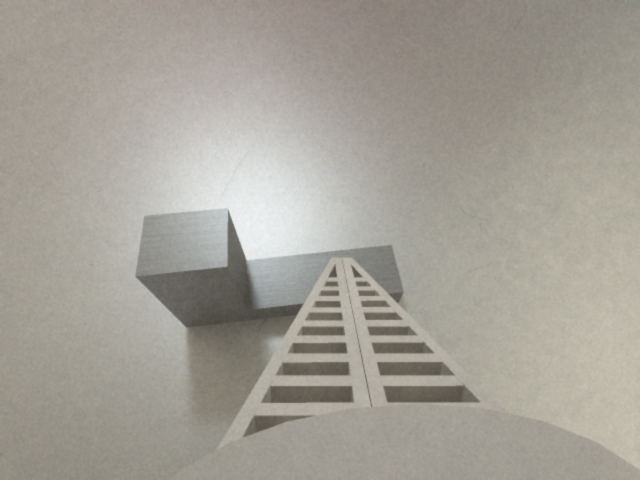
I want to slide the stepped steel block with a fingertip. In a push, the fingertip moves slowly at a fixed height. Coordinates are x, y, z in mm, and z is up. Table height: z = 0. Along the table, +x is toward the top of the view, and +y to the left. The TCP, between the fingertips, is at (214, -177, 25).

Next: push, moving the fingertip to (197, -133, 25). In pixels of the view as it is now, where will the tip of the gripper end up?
(236, 301)

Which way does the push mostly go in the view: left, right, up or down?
left

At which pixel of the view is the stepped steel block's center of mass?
(250, 277)

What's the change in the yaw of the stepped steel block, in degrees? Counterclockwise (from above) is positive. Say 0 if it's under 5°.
-9

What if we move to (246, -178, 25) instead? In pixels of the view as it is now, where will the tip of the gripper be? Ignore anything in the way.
(341, 207)
